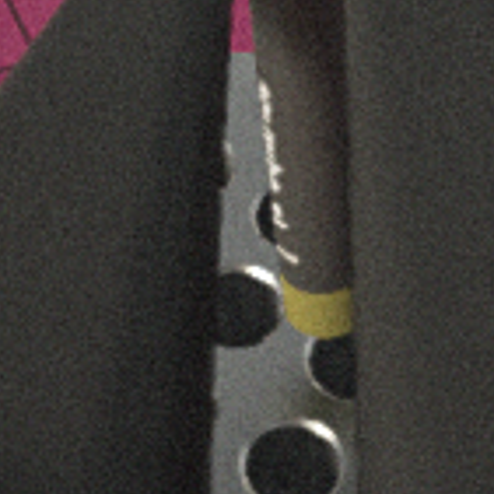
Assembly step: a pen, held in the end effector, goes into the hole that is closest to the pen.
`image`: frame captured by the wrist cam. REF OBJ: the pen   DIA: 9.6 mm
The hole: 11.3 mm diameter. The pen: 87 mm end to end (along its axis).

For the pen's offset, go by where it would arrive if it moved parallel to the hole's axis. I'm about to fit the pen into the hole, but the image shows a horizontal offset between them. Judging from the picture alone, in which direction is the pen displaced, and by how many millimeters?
Left, 3.2 mm.
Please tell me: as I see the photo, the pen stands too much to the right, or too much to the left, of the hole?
Too much to the left
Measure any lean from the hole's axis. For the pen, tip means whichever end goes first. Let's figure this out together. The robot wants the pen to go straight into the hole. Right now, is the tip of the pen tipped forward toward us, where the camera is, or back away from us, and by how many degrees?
Forward toward us, 11 degrees.
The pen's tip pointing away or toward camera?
toward
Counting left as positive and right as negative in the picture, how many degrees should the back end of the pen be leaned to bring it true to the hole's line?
-3°
